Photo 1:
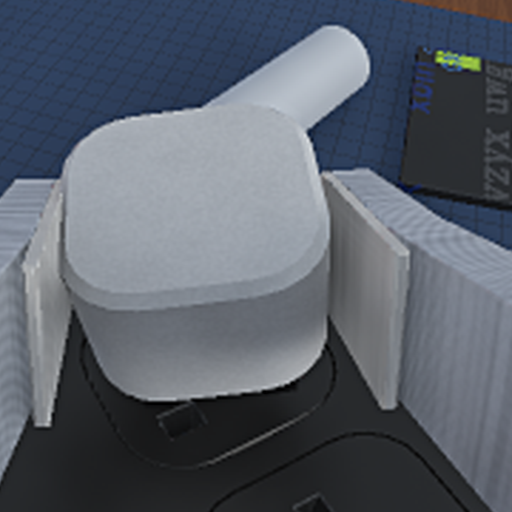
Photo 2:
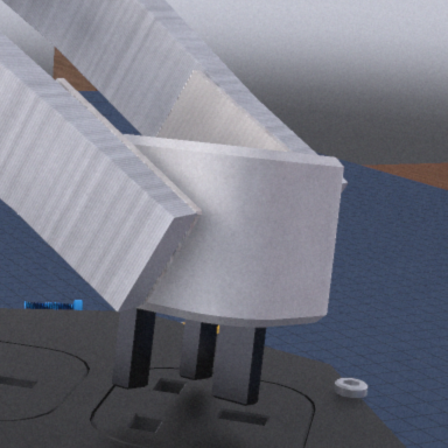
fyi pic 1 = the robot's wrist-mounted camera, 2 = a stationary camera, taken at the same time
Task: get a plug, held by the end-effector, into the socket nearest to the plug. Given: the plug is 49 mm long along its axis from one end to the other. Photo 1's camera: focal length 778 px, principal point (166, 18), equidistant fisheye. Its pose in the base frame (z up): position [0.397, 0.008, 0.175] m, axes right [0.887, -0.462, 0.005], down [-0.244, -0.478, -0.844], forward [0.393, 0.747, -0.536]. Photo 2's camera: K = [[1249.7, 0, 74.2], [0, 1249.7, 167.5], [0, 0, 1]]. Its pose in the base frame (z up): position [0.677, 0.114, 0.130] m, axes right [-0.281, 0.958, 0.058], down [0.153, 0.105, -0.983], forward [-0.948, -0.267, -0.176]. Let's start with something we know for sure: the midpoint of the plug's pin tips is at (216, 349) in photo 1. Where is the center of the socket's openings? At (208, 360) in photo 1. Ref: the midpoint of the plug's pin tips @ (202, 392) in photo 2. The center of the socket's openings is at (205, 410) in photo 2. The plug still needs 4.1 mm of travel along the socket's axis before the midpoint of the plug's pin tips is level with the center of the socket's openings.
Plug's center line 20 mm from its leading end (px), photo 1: (206, 295)
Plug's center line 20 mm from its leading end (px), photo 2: (213, 291)
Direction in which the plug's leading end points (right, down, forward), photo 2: [-0.11, 0.99, 0.03]
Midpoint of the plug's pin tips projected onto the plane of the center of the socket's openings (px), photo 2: (200, 412)
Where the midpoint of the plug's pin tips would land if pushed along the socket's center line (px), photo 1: (215, 361)
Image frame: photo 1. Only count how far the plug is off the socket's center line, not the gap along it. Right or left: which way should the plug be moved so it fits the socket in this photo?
left
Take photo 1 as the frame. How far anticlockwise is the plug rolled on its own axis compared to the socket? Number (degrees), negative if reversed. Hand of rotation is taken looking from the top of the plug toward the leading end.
-25
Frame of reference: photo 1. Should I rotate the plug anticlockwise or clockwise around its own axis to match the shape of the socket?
Anticlockwise
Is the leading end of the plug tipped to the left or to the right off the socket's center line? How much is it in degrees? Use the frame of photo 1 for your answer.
Right, 8°
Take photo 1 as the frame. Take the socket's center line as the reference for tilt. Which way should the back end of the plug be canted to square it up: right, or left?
It should be canted right.
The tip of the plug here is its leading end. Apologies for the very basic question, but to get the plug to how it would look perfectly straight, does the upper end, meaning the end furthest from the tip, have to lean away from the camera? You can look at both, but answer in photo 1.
Yes
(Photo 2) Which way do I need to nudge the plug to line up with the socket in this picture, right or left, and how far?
Right, 0.9 mm
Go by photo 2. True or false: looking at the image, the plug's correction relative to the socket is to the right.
True
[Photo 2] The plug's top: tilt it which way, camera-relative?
Toward the camera.
